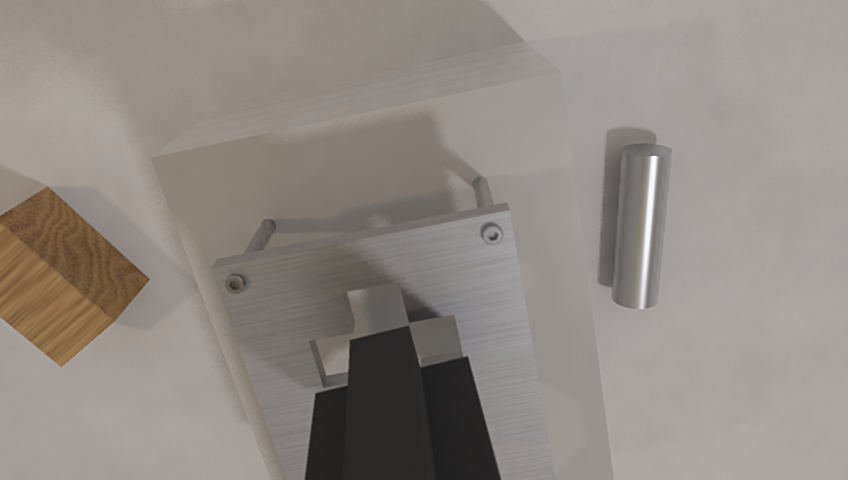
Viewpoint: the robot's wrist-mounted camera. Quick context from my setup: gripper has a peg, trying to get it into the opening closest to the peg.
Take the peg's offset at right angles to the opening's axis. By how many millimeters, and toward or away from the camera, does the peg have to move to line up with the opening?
5 mm toward the camera.
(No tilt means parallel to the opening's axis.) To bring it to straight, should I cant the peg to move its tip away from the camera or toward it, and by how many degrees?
Tip toward the camera, 2°
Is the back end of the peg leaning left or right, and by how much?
Right, 4°
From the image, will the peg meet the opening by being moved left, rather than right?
Yes
